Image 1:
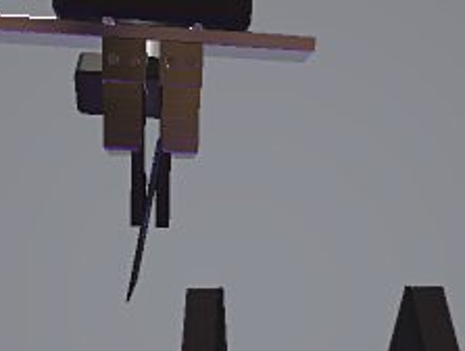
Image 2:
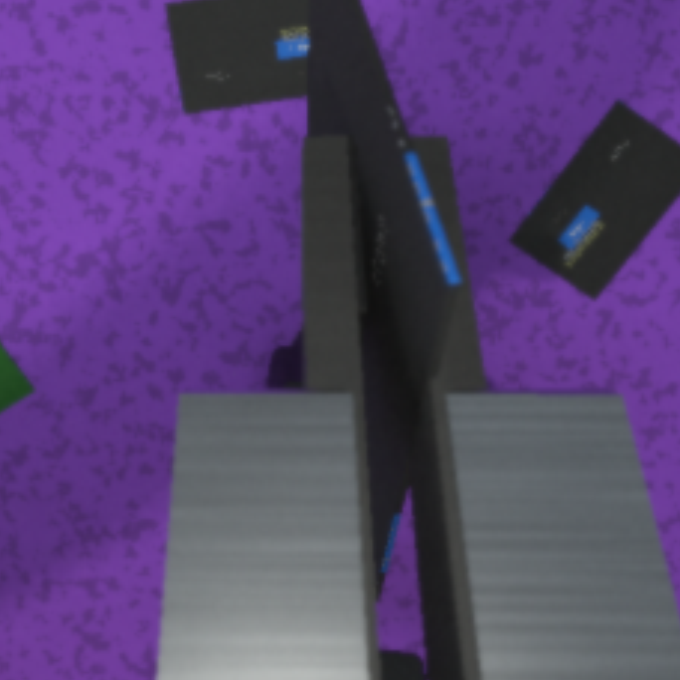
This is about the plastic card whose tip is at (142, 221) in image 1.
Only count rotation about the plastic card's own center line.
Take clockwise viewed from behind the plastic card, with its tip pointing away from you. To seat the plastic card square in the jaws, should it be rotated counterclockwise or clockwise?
Clockwise
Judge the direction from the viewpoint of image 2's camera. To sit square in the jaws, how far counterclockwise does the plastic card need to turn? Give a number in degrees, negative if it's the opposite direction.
-10
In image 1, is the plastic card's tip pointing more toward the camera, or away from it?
Toward
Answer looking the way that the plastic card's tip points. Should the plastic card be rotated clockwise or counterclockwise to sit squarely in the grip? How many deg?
Clockwise, 10°
